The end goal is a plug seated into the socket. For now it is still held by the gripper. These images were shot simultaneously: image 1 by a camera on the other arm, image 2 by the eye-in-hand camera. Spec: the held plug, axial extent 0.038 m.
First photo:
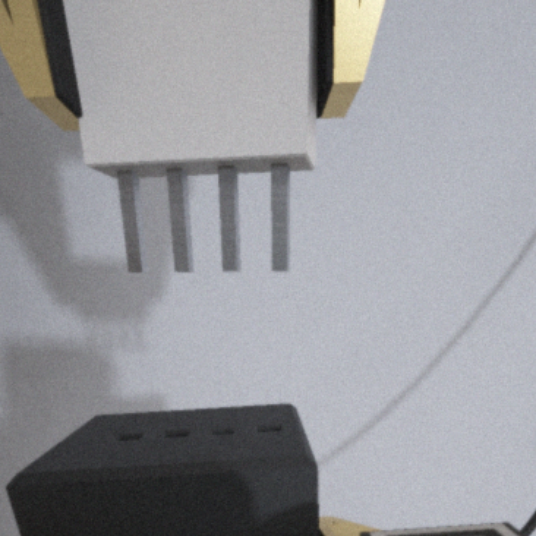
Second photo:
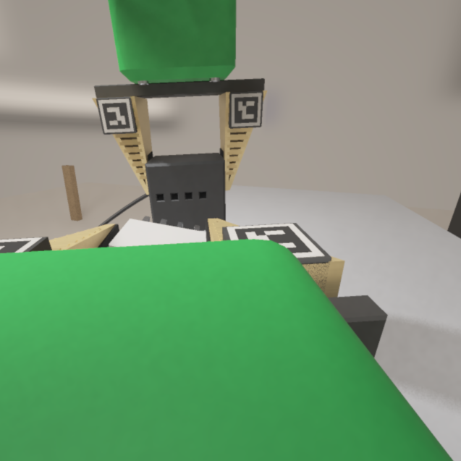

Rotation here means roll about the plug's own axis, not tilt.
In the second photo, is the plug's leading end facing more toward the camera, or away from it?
Away
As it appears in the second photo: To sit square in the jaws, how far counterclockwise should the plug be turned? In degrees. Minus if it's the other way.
13
